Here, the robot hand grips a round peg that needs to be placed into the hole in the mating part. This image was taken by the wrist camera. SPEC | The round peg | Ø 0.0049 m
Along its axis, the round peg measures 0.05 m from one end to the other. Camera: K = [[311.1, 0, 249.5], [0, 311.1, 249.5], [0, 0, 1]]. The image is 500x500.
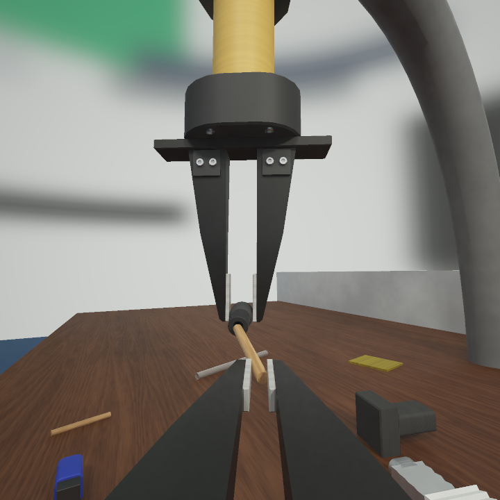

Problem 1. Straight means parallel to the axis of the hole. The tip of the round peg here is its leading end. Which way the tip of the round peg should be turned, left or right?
It should be turned to the right.
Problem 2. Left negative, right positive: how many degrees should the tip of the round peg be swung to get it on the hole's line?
17°
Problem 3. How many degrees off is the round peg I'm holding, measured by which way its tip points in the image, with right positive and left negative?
-17°
